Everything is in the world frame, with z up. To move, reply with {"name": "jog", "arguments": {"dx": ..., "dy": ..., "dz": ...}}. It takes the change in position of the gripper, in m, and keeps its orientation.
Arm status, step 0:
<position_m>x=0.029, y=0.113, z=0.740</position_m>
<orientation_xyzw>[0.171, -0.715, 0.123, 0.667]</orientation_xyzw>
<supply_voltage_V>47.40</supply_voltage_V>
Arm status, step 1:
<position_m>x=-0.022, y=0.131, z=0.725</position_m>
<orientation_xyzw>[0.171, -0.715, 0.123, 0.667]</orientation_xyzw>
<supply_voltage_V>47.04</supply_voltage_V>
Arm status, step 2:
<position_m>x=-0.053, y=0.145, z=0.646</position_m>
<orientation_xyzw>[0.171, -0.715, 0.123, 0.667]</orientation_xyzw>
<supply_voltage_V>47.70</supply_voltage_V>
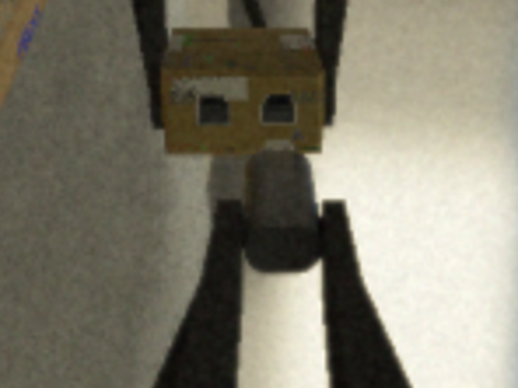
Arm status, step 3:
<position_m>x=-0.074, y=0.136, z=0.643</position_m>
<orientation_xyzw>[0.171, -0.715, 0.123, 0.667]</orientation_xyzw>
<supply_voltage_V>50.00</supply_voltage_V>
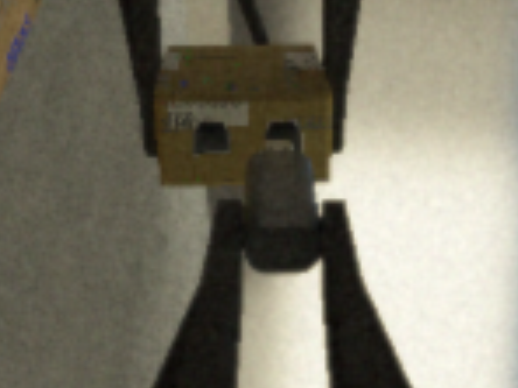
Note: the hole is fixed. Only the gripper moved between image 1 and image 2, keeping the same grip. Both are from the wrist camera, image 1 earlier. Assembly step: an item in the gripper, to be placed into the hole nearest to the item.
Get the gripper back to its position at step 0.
{"name": "jog", "arguments": {"dx": 0.103, "dy": -0.023, "dz": 0.097}}
